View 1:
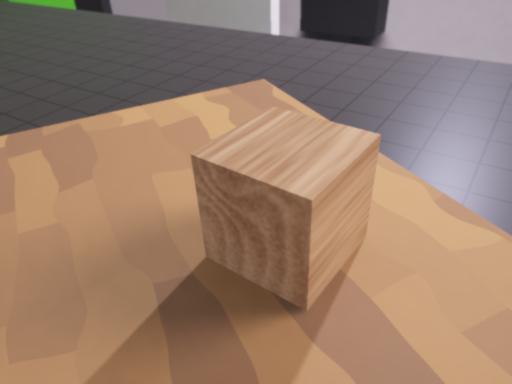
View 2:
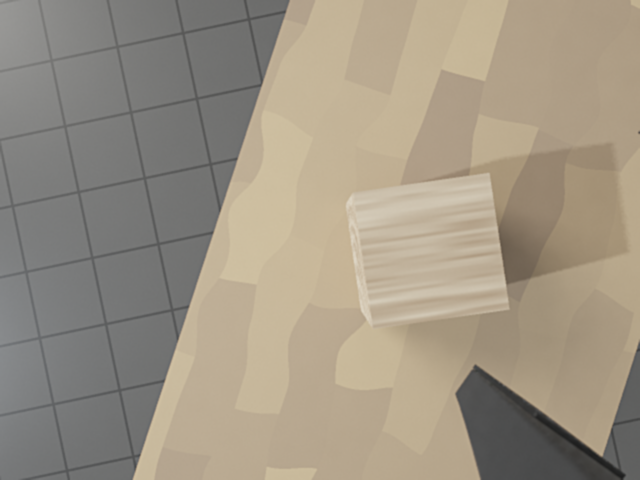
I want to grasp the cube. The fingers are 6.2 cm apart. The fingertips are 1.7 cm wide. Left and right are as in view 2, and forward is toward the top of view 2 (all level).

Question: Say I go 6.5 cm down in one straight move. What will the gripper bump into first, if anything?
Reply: Nothing
